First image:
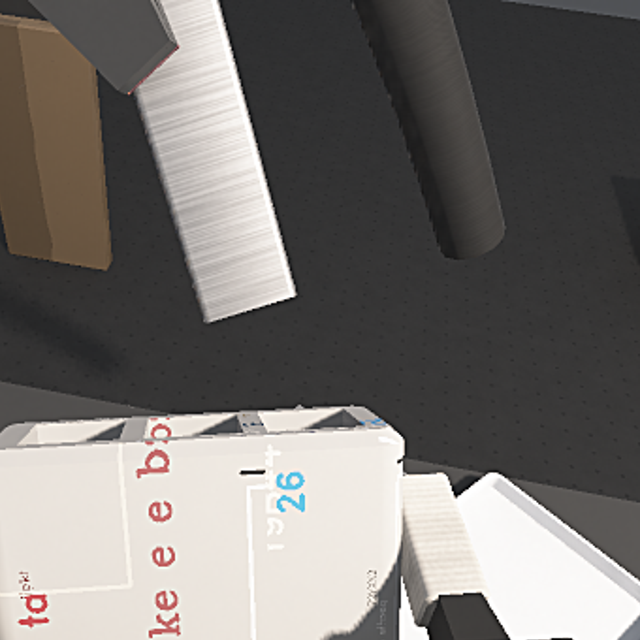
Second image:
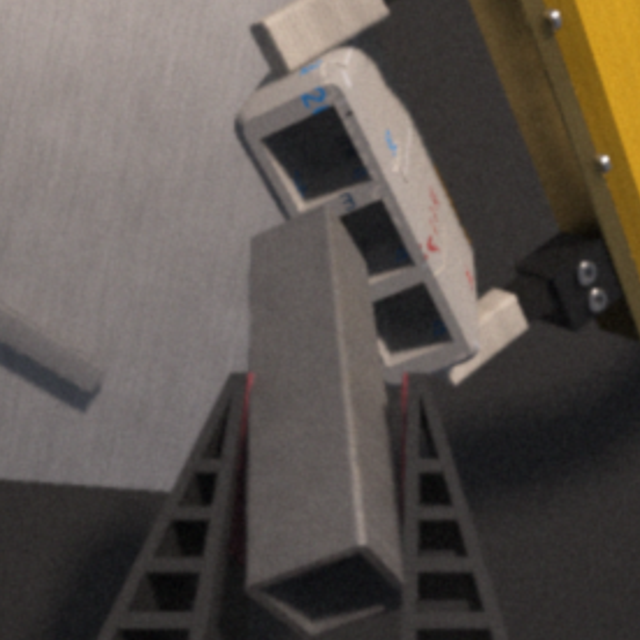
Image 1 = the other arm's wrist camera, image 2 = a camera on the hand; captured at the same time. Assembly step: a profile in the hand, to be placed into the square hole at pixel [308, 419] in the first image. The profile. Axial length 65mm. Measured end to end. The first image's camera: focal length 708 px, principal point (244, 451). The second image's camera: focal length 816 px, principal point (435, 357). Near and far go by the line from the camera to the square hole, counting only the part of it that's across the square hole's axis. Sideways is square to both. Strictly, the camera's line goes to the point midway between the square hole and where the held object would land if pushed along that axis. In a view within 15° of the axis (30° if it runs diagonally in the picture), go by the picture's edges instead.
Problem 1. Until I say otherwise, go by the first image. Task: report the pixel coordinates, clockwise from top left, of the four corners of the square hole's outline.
(257, 413), (343, 408), (365, 426), (267, 431)

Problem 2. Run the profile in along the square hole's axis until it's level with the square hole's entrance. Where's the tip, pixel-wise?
(250, 417)

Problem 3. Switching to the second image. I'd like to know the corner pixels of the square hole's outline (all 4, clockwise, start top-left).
(258, 139), (334, 104), (373, 180), (300, 212)

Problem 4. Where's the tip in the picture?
(309, 253)

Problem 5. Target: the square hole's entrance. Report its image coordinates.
(316, 160)

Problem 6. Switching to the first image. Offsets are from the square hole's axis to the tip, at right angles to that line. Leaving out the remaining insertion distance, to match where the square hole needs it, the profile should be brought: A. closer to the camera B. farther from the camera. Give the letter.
A

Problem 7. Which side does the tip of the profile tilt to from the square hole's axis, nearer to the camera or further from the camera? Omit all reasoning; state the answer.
Further

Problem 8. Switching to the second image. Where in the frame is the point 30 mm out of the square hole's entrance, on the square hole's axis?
(292, 223)

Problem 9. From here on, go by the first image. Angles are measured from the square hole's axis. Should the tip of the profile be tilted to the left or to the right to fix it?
The tip should be tilted to the left.

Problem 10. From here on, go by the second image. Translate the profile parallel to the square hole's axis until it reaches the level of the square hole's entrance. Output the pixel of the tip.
(322, 211)

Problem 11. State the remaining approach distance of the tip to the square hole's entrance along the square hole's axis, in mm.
19 mm

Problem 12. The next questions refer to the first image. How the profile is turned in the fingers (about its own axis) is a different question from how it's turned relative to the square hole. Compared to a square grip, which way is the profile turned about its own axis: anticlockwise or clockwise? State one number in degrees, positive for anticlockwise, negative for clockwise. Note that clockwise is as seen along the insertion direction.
22

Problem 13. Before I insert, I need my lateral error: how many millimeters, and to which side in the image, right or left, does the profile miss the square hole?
10 mm, left

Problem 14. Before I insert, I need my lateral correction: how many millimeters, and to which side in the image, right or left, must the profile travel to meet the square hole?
10 mm, right

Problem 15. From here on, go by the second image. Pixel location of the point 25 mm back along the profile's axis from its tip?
(316, 353)

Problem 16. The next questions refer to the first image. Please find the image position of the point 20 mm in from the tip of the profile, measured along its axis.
(210, 179)

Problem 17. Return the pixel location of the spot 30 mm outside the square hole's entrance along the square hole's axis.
(305, 231)

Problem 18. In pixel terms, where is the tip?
(246, 304)

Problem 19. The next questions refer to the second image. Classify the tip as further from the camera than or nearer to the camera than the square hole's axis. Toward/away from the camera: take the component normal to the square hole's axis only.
Further

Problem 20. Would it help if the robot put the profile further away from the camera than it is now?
No
